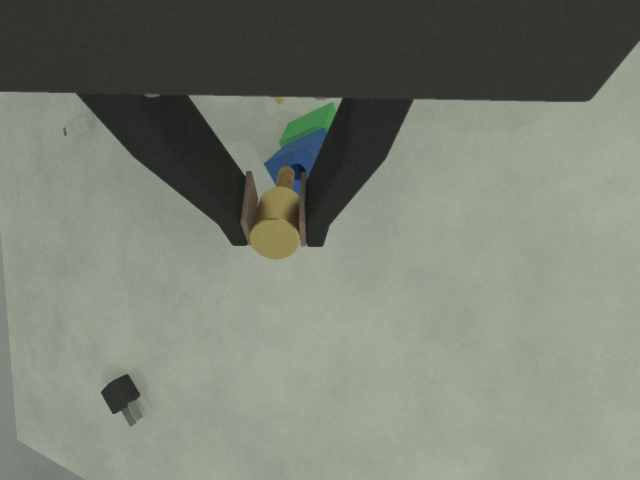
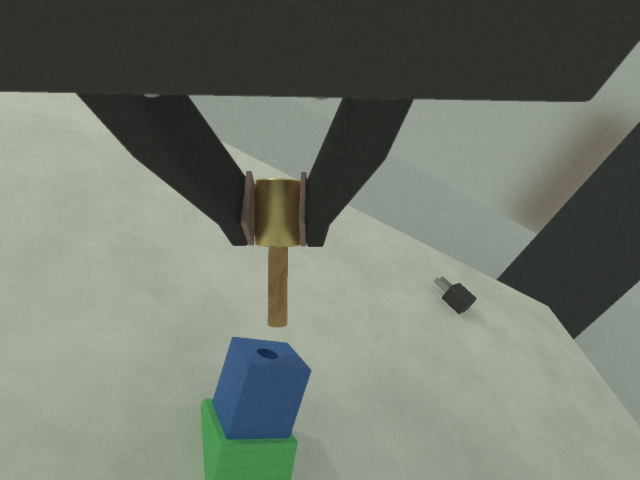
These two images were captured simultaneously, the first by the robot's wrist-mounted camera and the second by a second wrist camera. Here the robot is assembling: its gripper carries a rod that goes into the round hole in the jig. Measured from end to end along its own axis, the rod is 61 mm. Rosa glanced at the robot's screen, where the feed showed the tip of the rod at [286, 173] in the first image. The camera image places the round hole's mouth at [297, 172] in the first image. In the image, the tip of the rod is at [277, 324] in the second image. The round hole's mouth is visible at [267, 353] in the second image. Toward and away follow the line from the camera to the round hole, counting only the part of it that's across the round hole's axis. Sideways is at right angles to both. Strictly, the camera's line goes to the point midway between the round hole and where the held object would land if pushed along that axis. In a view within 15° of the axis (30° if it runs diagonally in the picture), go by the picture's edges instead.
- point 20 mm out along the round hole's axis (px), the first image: [284, 186]
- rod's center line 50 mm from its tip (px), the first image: [277, 225]
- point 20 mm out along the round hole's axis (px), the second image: [281, 310]
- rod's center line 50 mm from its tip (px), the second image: [278, 206]
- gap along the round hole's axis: 15.3 mm
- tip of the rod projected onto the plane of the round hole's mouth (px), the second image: [266, 358]
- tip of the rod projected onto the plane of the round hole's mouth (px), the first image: [296, 163]
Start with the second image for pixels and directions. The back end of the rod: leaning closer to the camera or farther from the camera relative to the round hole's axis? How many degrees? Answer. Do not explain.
farther, 1°
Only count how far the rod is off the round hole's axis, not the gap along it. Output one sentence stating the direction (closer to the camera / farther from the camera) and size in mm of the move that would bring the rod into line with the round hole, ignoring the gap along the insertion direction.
Move it 5.2 mm farther from the camera.
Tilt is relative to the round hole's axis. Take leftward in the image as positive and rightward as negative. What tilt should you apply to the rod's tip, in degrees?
17°
